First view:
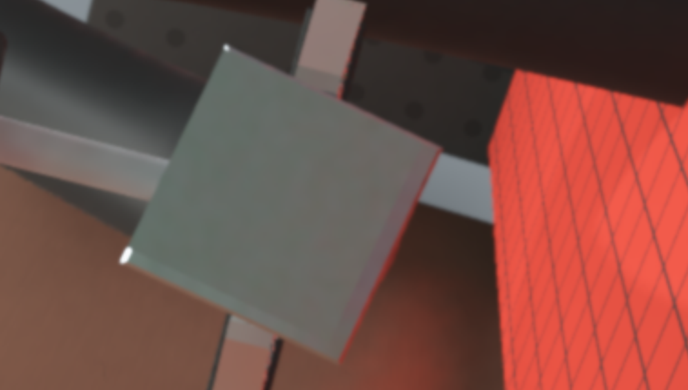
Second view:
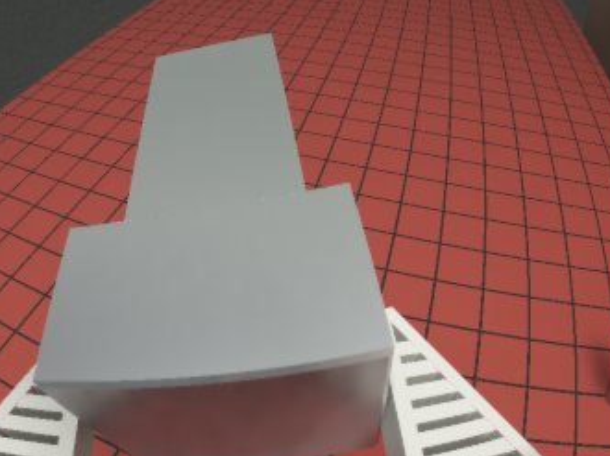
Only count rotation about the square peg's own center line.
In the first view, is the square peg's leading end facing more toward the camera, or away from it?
Toward
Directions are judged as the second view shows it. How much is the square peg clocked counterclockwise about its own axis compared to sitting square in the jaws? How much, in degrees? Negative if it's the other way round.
11
